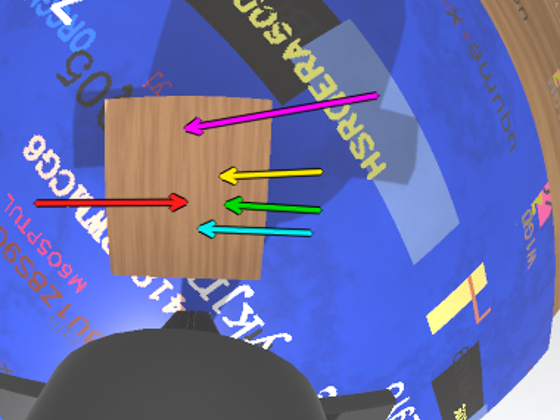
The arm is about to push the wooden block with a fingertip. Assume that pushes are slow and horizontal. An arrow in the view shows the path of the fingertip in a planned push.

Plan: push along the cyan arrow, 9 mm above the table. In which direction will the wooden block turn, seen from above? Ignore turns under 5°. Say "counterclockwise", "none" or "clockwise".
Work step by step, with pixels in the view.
The push goes from [309, 233] to [201, 228].
In the view, it goes mostly left.
The center of mass is at [189, 182].
The push's line passes below the center of mass.
Pushing left, below the center of mass, turns it clockwise.
Answer: clockwise
